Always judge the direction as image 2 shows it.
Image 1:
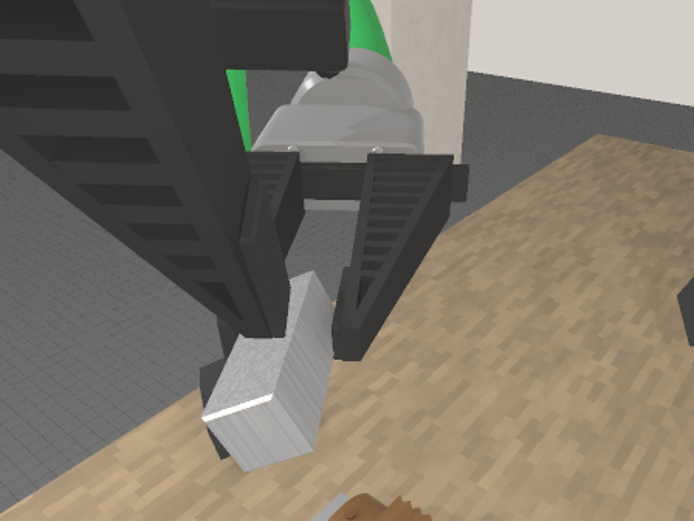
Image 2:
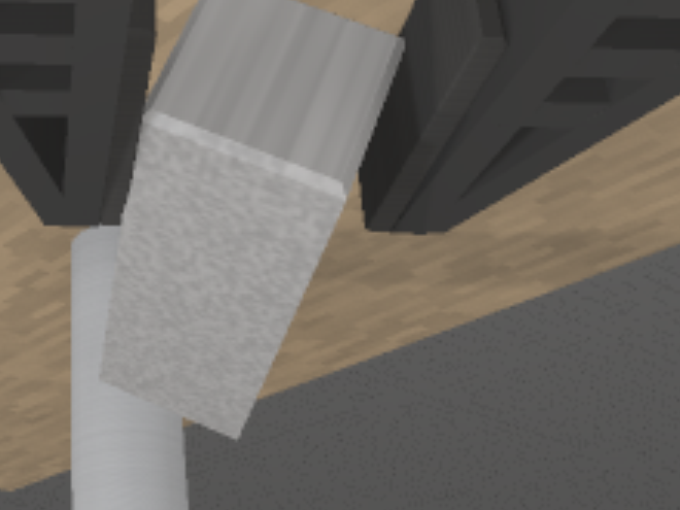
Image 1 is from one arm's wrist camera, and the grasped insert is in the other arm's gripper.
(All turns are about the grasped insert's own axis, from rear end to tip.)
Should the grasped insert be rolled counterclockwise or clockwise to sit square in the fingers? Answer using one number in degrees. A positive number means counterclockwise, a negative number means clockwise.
24

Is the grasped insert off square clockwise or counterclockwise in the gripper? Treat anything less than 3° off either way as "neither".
Clockwise
